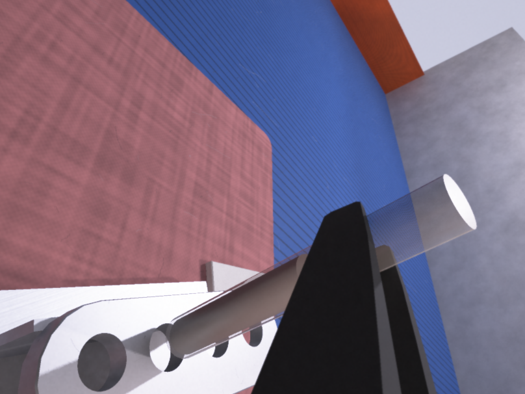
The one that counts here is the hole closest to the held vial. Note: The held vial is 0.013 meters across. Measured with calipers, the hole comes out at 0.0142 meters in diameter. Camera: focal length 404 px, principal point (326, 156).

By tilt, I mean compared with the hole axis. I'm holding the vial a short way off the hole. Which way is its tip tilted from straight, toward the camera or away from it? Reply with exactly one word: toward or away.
away

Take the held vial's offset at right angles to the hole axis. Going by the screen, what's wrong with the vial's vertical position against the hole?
It's high

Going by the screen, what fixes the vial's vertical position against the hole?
Bring it lower

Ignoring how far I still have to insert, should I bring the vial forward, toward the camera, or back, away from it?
I should bring it forward.

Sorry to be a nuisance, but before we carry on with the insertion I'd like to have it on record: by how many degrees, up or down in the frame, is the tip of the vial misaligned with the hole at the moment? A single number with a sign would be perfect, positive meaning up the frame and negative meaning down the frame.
-4.3°
